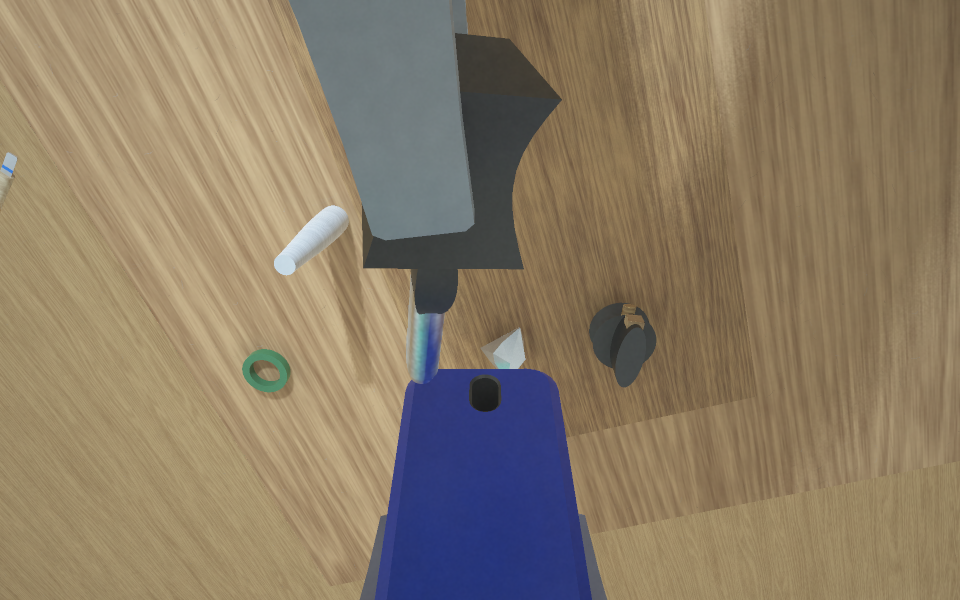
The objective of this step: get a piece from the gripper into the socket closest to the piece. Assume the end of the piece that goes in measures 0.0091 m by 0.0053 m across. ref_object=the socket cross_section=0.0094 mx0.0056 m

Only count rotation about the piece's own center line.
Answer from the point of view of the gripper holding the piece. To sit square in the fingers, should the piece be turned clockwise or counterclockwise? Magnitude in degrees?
10° clockwise
